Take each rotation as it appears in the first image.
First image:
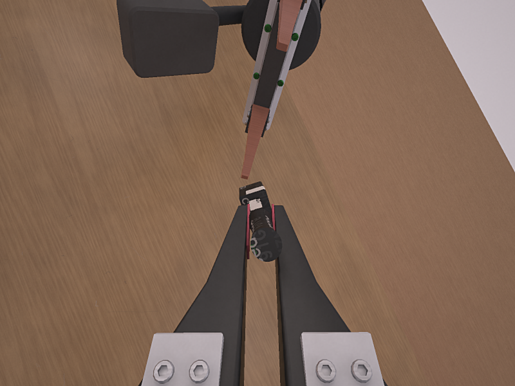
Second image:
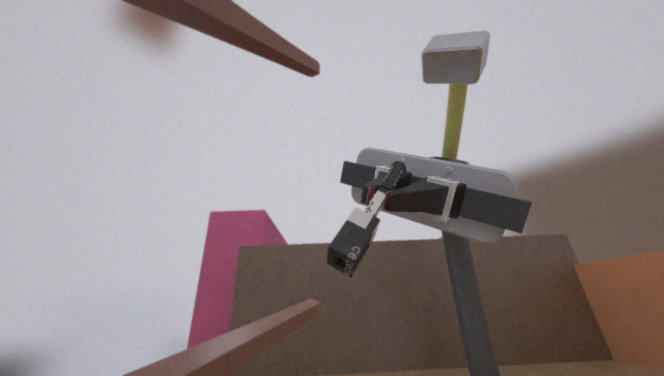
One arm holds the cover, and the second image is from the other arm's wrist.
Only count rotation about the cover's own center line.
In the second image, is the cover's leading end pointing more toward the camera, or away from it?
toward
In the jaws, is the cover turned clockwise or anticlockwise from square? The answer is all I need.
anticlockwise
